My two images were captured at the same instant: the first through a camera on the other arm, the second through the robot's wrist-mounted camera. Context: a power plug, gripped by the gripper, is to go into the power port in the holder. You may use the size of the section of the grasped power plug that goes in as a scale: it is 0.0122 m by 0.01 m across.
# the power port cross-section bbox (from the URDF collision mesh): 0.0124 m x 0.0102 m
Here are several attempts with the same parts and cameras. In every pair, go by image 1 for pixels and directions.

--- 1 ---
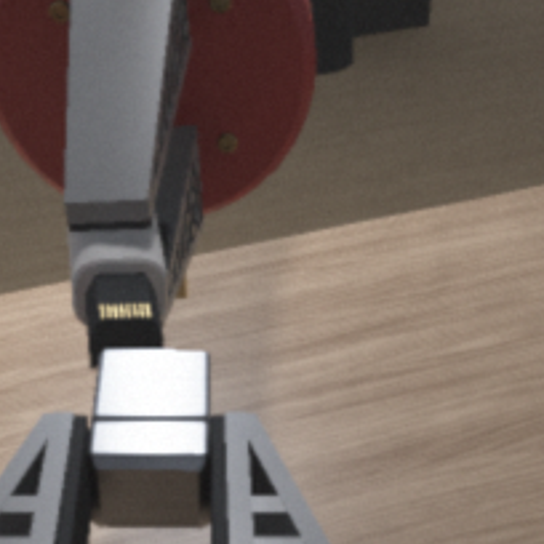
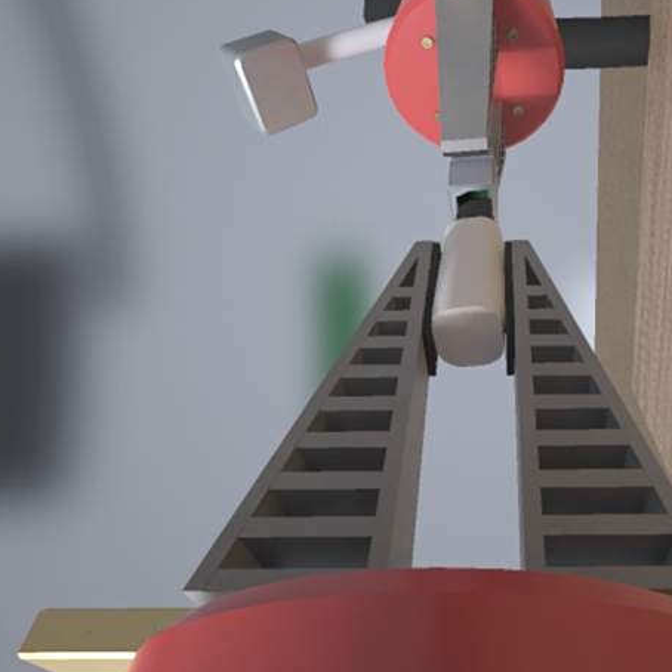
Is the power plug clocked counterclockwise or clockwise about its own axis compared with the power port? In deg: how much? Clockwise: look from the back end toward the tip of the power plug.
Counterclockwise, 2°
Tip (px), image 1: (126, 344)
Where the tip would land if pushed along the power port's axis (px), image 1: (121, 396)

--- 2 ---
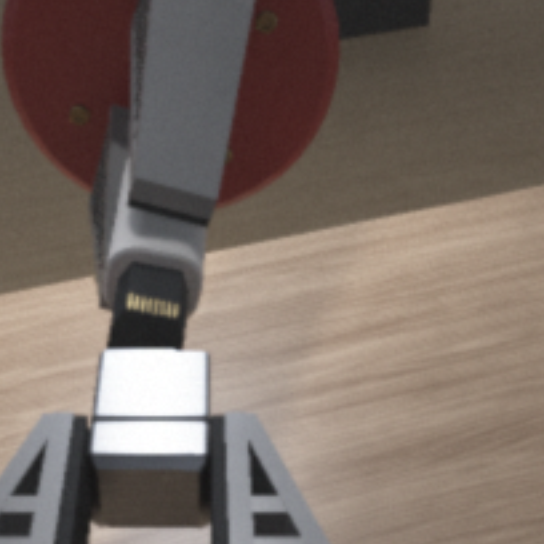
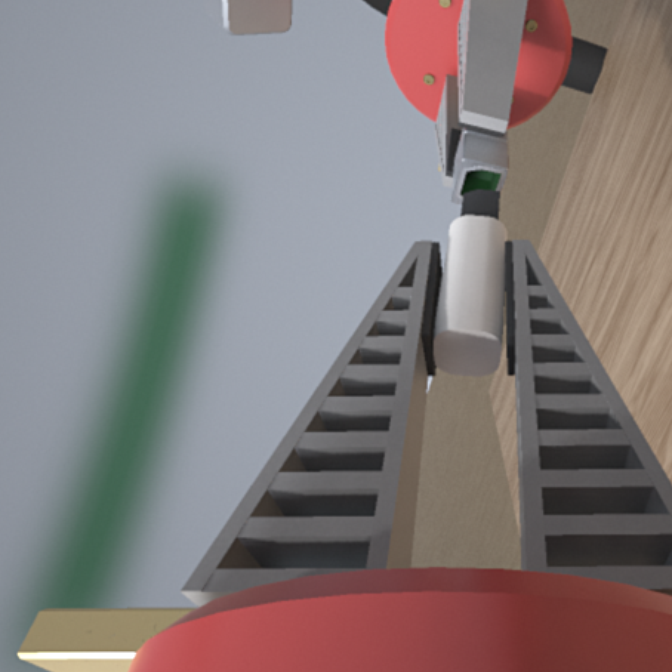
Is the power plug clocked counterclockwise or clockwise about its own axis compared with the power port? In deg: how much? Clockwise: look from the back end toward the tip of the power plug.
Counterclockwise, 12°
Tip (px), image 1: (146, 338)
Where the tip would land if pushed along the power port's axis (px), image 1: (142, 387)

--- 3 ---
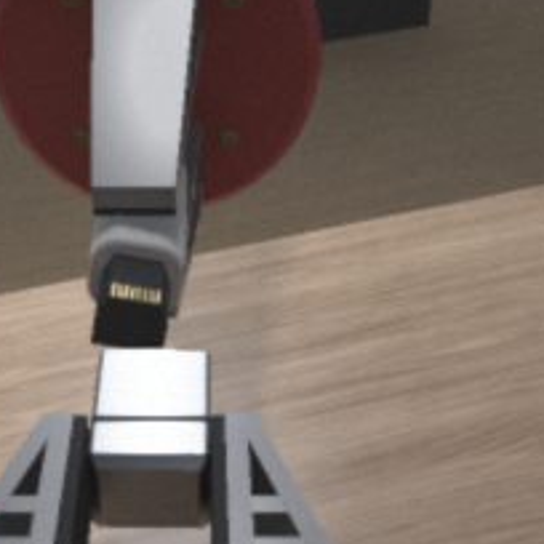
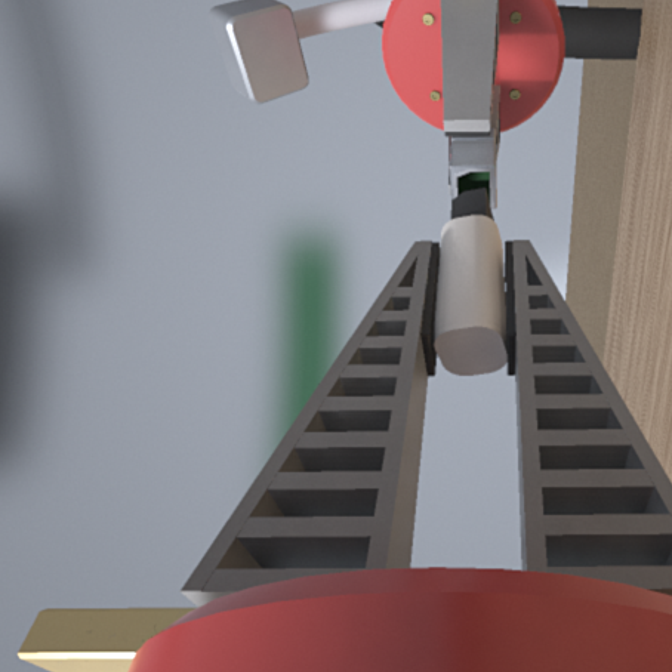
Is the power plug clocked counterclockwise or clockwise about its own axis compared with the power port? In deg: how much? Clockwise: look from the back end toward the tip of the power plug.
Counterclockwise, 11°
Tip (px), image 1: (130, 326)
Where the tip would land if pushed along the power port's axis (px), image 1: (124, 388)

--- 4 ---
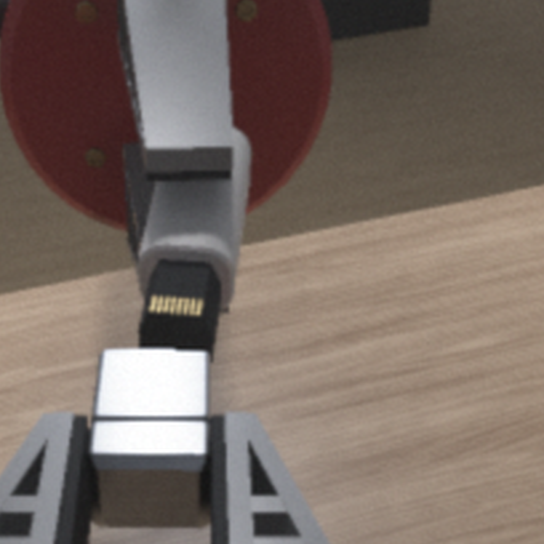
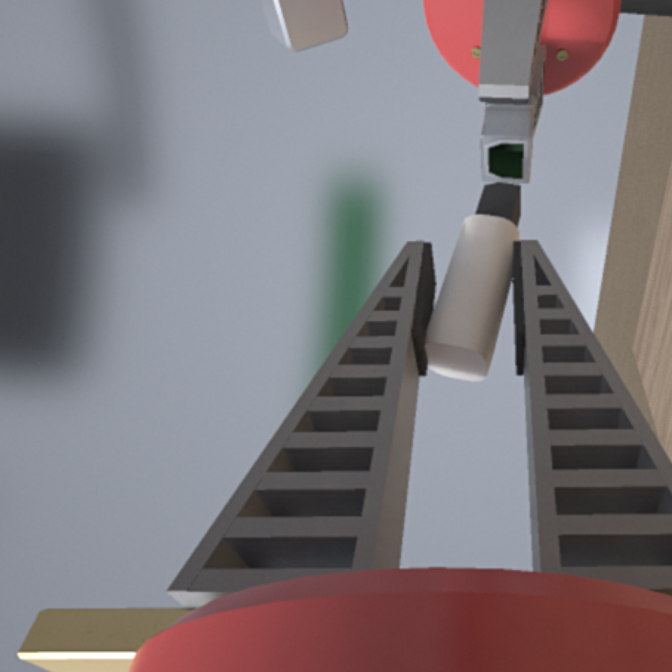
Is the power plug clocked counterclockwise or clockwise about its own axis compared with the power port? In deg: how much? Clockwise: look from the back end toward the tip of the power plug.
0°
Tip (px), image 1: (175, 338)
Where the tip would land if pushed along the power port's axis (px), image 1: (173, 389)

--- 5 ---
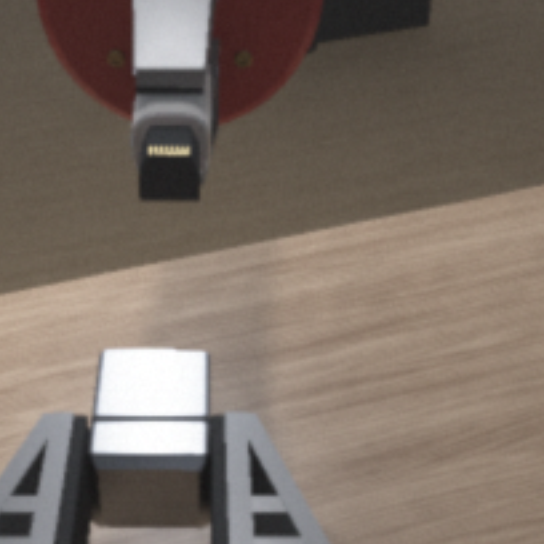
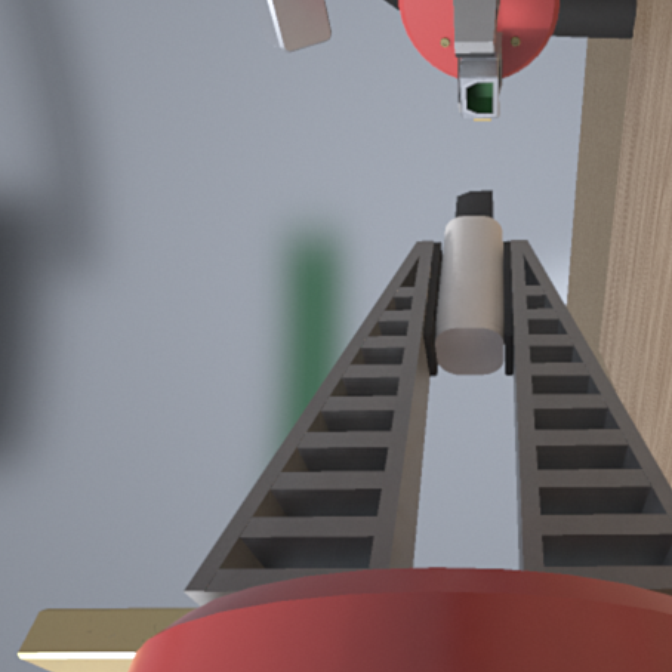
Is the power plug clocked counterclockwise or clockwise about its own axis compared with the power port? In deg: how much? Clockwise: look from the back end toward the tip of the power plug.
0°
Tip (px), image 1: (168, 179)
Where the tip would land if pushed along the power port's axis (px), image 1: (156, 387)
